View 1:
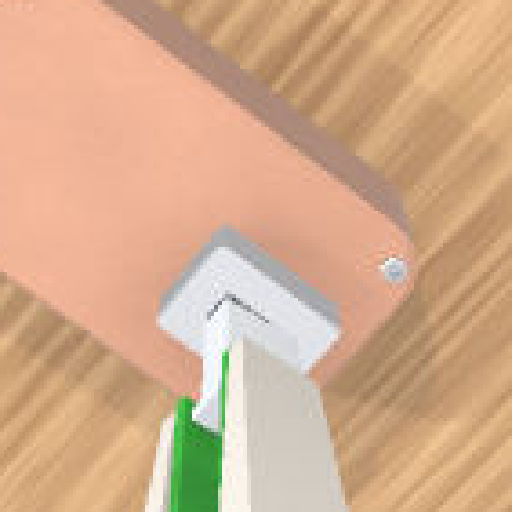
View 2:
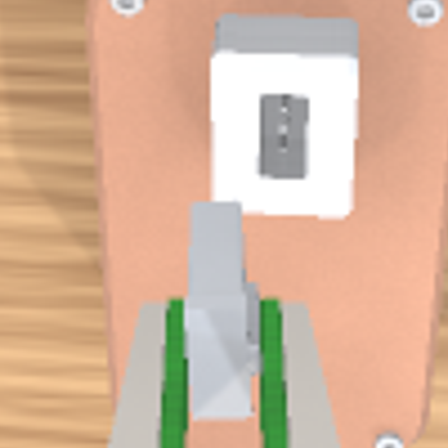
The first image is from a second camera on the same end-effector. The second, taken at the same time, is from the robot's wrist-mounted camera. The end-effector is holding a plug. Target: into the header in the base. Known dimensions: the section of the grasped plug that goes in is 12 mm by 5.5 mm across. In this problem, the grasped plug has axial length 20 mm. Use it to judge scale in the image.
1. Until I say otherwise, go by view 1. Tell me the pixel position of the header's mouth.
[248, 327]
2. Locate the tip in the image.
[251, 332]
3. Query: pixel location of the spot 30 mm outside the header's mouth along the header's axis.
[238, 435]
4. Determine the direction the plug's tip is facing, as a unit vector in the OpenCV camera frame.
[0.00, -0.44, 0.90]
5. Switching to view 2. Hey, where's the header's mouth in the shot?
[283, 137]
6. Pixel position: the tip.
[218, 246]
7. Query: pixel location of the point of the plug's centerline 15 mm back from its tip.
[218, 329]
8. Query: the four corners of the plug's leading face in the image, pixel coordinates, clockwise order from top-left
[190, 201], [241, 198], [246, 289], [197, 291]
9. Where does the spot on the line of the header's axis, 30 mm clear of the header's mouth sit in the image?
[272, 314]
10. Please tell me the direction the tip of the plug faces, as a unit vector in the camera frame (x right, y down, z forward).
[0.00, -0.44, 0.90]
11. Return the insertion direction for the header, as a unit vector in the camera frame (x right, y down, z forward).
[0.07, -0.54, 0.84]
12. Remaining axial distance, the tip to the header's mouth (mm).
15.7 mm
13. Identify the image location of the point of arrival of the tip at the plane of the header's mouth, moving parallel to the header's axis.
[228, 160]
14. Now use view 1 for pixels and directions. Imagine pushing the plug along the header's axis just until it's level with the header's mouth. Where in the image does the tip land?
[255, 283]
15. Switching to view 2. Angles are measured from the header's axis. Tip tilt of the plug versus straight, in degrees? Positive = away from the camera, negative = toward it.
+6.9°
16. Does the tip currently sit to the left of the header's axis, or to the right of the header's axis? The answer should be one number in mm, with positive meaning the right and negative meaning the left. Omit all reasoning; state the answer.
-6.2
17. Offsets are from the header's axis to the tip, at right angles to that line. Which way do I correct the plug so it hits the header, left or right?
right
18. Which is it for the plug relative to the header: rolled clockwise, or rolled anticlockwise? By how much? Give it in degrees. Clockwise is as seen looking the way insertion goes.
3.2 degrees anticlockwise
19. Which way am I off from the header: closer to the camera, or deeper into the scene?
Deeper into the scene.
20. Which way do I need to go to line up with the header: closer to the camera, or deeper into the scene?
Closer to the camera.
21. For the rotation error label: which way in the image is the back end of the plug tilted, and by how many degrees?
Right, 3.7°
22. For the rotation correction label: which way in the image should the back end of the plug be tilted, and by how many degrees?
Left, 3.7°
